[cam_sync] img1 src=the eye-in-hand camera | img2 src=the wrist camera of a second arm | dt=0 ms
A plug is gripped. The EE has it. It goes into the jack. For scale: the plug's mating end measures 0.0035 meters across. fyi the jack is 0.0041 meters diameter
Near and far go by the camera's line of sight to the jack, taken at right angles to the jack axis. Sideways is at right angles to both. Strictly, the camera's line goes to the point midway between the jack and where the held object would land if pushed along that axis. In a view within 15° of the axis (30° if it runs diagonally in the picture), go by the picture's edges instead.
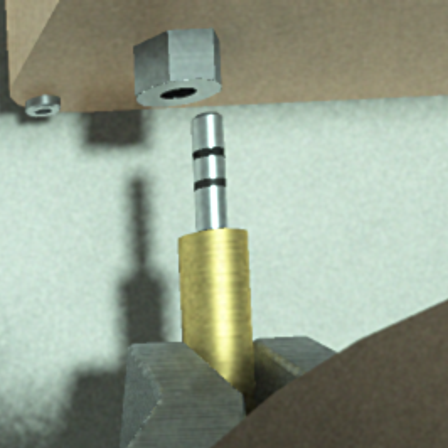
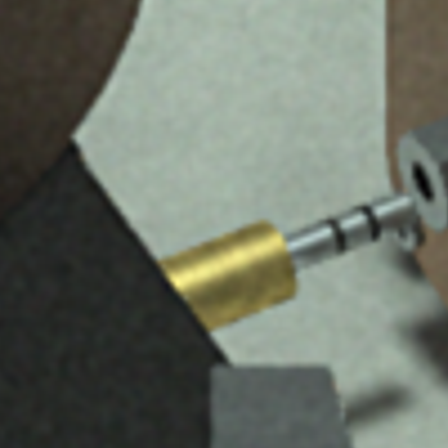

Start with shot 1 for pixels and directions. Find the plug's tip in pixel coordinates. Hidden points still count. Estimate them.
(206, 115)
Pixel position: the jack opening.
(178, 93)
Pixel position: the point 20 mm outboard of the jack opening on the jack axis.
(185, 264)
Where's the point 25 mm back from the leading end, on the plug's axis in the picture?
(216, 330)
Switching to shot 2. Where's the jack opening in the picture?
(423, 182)
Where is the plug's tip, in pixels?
(411, 205)
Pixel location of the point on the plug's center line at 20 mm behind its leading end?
(218, 282)
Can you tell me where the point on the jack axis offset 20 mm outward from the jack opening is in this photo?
(232, 257)
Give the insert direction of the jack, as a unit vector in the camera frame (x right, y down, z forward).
[0.89, -0.30, 0.35]
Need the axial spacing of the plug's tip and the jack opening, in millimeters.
3.0 mm
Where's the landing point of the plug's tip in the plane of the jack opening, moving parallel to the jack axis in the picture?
(439, 194)
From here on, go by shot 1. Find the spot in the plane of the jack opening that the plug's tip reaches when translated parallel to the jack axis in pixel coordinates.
(205, 89)
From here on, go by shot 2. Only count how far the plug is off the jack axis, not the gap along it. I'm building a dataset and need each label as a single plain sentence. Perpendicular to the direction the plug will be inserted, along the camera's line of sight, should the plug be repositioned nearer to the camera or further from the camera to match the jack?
It should be repositioned further from the camera.
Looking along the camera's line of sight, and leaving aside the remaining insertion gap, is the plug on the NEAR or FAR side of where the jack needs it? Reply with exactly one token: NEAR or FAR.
NEAR
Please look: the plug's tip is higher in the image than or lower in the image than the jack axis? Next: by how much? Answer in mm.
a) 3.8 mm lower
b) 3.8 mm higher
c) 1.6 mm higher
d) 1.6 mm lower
d
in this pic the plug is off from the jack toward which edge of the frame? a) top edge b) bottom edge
b
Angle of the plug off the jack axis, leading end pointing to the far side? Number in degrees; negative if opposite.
0.3
